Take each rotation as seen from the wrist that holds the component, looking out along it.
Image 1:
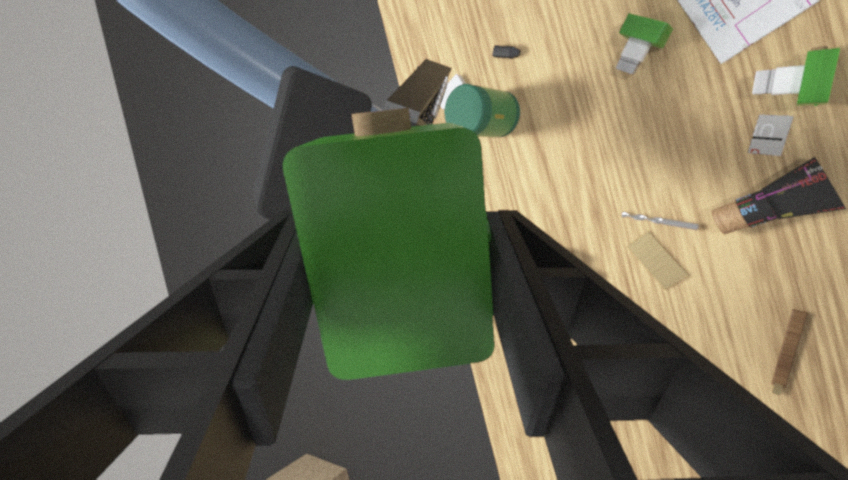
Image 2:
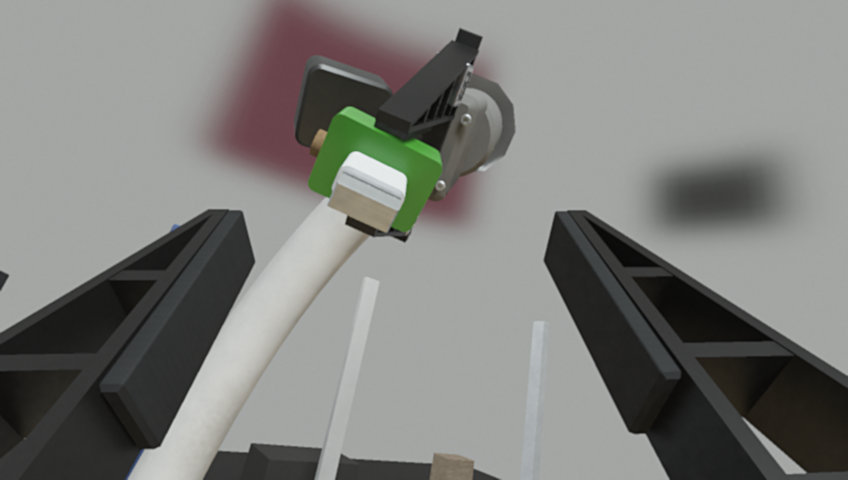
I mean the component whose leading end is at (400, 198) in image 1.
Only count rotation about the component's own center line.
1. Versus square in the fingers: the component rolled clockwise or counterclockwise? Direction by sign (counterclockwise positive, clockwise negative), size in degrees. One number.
7
